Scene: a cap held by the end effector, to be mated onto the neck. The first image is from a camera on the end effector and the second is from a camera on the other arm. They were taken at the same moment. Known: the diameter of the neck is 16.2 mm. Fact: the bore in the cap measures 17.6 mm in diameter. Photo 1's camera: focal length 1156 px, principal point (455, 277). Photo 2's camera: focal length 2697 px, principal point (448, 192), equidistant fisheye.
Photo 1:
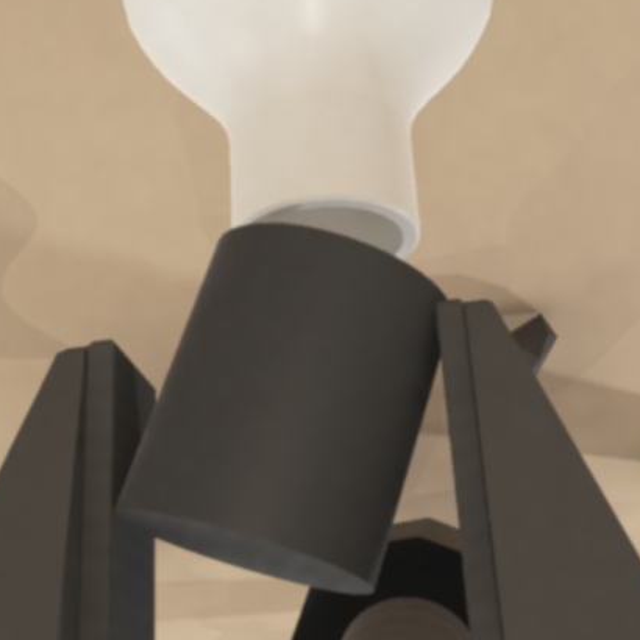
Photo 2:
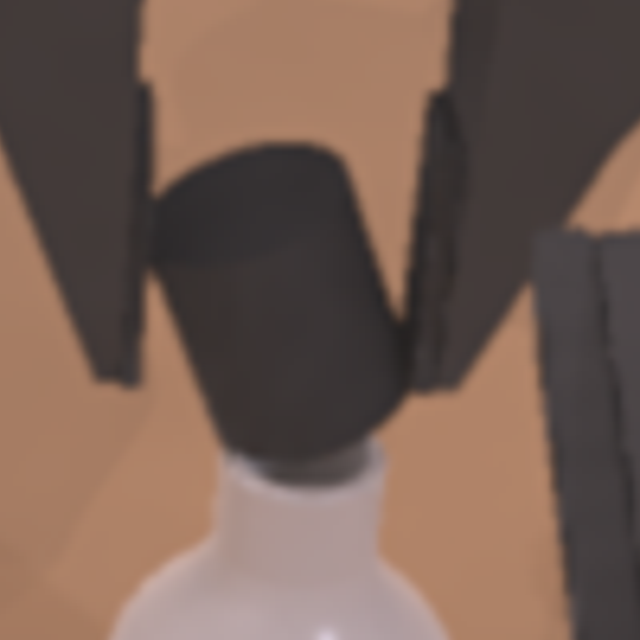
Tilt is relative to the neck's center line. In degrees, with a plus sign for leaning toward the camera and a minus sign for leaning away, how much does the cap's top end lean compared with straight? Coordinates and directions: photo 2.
+4°

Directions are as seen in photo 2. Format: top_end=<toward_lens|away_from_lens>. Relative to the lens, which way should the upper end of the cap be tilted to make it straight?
top_end=away_from_lens

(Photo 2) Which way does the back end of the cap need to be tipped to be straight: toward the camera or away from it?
The back end needs to be tipped away from the camera.

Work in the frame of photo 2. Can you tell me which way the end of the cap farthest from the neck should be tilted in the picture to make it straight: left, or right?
Right

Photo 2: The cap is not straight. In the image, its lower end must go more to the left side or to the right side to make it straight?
left

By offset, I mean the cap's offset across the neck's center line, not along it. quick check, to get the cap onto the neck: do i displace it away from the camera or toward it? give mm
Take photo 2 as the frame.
toward the camera, 2 mm

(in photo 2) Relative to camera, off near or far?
Far
